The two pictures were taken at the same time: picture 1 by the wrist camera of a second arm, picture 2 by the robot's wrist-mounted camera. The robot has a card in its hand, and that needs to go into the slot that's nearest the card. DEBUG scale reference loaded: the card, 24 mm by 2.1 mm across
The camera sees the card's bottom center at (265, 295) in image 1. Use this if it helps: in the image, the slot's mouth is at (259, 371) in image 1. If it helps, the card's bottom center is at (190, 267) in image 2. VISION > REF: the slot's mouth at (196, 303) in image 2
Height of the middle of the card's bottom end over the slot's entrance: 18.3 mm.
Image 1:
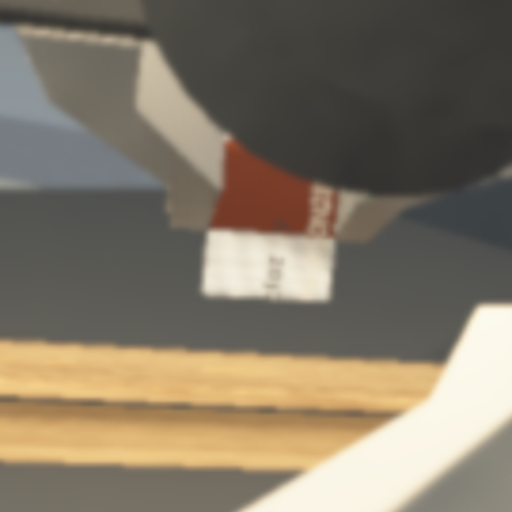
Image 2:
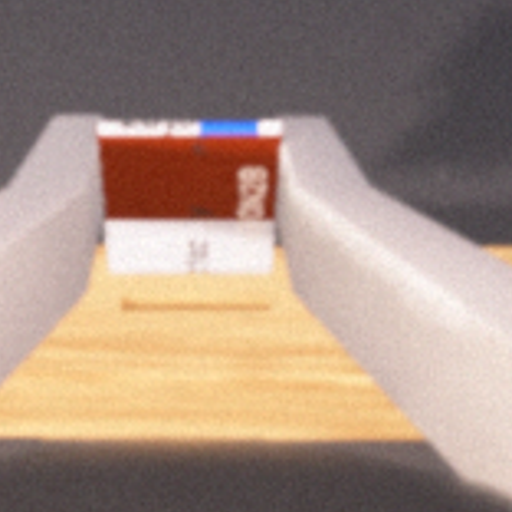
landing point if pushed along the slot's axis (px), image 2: (190, 346)

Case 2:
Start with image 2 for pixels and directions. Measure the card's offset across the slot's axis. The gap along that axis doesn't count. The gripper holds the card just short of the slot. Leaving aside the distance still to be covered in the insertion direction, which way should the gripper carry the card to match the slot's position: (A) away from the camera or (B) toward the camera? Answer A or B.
A

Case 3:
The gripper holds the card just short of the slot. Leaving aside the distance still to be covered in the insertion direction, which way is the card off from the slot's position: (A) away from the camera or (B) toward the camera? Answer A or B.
B

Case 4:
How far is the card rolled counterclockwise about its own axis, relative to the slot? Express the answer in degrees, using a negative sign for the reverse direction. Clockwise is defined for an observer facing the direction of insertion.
0
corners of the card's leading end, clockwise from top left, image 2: (110, 261), (269, 261), (270, 272), (110, 273)
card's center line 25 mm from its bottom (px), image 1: (278, 176)

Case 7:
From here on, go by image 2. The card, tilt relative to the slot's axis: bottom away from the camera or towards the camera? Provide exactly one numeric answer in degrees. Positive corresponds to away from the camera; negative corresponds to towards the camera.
9

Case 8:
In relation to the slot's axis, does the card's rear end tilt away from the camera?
no
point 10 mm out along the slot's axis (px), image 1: (263, 325)
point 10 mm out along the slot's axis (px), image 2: (196, 261)
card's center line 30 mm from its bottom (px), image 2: (189, 138)
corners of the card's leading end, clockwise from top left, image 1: (203, 289), (325, 297), (326, 301), (203, 293)
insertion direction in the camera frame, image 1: [-0.13, 0.98, 0.17]
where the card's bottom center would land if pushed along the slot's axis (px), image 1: (257, 383)

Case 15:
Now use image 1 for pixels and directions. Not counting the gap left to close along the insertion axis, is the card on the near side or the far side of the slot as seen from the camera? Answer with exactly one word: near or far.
near

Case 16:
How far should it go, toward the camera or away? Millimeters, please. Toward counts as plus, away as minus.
-9 mm
